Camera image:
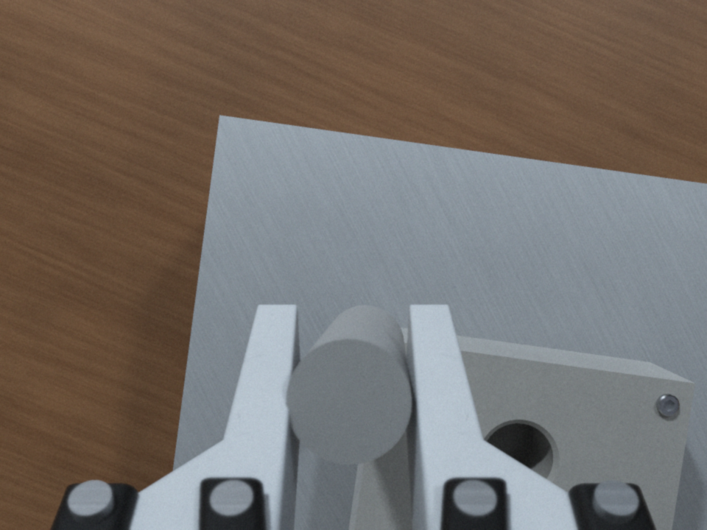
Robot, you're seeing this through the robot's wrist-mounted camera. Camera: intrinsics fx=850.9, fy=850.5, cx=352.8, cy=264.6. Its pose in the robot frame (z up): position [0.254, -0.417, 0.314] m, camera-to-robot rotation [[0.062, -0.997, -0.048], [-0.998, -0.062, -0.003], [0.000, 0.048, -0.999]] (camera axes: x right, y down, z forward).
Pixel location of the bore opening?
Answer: [518, 459]
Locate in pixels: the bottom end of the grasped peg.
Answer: [365, 344]
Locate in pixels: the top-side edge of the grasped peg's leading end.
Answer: [365, 305]
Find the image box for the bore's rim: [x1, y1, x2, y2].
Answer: [482, 424, 554, 495]
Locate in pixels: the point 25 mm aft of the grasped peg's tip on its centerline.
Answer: [360, 360]
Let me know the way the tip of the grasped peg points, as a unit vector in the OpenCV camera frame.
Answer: [0.05, -0.02, 1.00]
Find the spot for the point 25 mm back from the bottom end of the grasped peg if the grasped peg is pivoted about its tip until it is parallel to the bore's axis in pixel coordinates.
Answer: [367, 364]
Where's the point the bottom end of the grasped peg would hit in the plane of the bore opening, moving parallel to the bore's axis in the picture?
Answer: [363, 332]
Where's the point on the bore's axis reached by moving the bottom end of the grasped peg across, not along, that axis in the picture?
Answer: [535, 484]
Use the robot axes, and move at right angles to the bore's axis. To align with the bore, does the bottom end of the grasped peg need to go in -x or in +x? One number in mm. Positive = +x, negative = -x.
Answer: -26
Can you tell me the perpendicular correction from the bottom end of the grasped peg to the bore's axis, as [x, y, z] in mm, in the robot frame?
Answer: [-26.2, -35.9, 0.0]
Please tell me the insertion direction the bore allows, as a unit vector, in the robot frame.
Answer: [0.00, 0.00, -1.00]
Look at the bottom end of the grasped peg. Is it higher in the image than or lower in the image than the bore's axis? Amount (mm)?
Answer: 28 mm higher
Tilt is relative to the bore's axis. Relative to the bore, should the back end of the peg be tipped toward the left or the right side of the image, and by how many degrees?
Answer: Toward the right side, 3 degrees
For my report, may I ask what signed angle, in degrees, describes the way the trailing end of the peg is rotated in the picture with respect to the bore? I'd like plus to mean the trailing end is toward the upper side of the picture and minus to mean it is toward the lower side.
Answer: +2°
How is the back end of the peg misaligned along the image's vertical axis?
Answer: Tilted up
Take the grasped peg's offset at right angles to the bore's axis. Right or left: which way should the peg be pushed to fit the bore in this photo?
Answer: It should be pushed to the right.
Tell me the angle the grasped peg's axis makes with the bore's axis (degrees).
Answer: 3
